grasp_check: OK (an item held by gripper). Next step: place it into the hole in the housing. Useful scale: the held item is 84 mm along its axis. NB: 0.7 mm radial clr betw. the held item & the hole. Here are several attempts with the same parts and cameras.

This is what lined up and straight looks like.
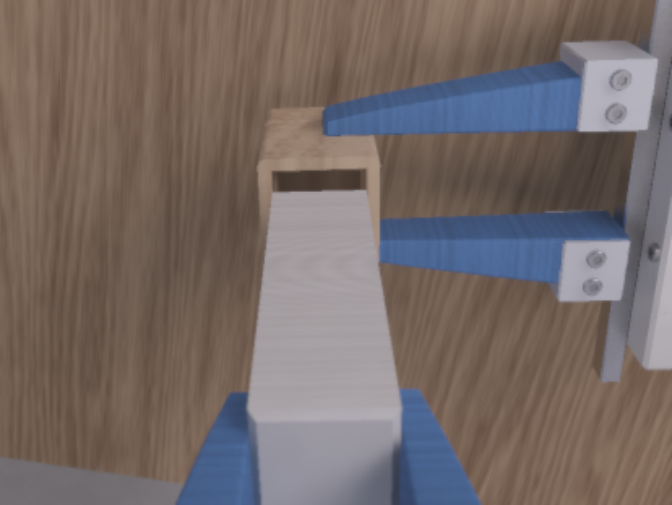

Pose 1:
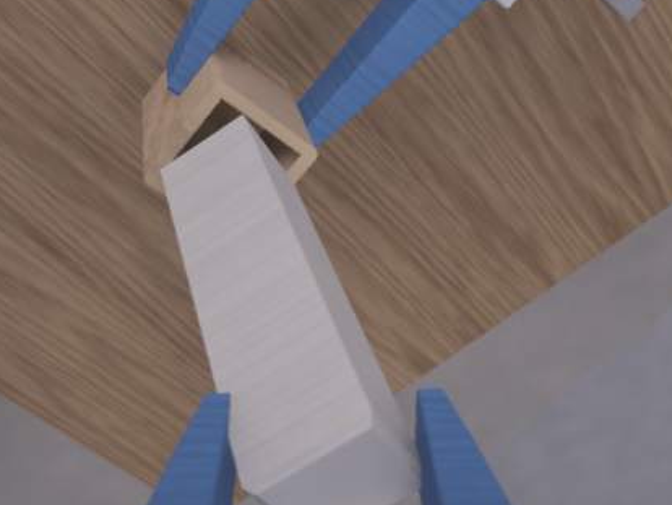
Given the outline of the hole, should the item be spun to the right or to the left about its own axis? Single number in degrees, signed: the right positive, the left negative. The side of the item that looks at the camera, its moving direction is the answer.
-19
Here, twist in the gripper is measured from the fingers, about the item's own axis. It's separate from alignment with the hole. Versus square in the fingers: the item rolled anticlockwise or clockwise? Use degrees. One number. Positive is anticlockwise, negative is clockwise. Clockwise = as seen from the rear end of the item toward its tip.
28
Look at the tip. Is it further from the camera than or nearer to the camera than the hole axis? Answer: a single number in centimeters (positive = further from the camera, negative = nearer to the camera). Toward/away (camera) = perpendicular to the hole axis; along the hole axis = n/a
-0.14
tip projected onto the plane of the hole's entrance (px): (224, 162)

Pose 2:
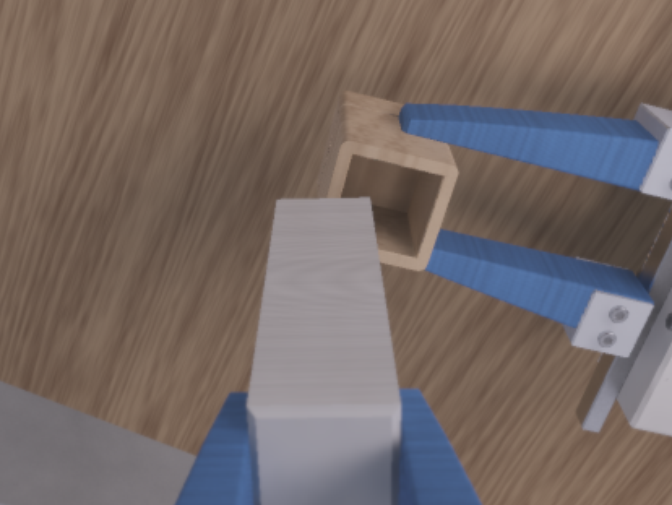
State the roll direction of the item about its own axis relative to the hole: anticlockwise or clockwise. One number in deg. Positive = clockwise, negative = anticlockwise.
-15
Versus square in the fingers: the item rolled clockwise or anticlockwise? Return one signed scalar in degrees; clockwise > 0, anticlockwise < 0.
0
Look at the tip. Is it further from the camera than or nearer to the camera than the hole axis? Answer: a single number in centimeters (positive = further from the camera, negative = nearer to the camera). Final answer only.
0.14
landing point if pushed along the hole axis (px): (324, 217)

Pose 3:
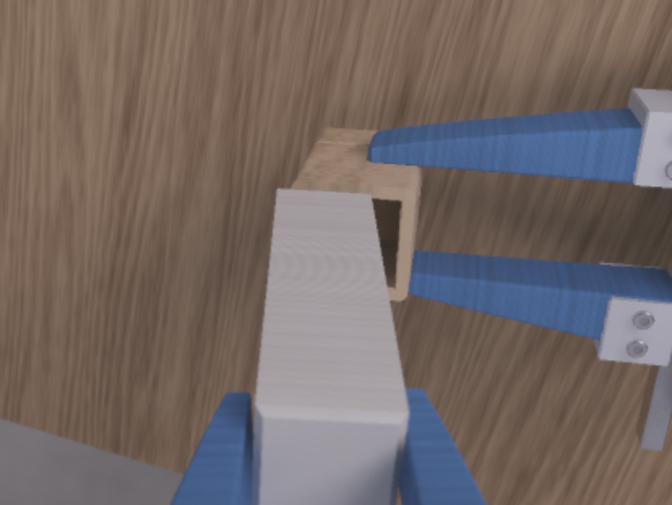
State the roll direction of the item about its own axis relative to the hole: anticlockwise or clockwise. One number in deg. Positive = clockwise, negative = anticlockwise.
2
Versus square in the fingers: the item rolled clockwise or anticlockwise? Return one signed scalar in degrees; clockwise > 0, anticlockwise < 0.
5
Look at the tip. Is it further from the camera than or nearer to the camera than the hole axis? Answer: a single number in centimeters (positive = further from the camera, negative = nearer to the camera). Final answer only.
-0.22
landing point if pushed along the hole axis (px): (324, 223)
